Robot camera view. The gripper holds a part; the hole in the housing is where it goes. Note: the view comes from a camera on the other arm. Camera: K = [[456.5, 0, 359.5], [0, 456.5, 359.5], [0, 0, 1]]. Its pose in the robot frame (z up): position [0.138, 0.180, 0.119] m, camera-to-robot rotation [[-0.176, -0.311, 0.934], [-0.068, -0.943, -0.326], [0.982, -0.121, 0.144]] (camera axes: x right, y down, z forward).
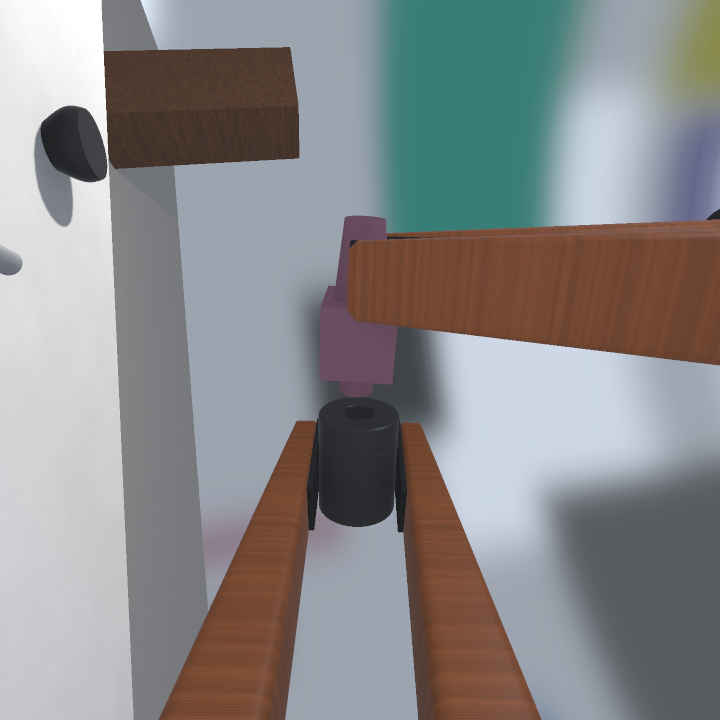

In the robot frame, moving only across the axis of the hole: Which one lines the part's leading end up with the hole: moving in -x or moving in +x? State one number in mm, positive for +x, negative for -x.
4.7
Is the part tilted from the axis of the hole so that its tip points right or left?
Left
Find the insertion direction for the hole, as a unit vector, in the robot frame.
[0.00, -1.00, -0.10]
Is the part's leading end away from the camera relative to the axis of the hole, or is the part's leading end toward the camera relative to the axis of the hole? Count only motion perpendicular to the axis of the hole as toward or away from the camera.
Toward
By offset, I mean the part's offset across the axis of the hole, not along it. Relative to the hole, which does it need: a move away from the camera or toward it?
away
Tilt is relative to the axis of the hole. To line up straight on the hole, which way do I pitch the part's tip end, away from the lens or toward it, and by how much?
Toward the lens, 7°
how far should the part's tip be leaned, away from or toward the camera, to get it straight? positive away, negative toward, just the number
-7°
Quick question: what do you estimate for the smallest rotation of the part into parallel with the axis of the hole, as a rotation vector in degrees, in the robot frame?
[0, 1, -7]
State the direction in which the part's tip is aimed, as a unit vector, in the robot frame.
[0.12, -0.99, -0.10]
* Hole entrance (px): (359, 412)
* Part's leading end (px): (356, 389)
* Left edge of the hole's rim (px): (342, 411)
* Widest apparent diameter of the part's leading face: 34 px
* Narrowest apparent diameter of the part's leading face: 16 px
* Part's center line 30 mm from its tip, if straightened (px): (359, 243)
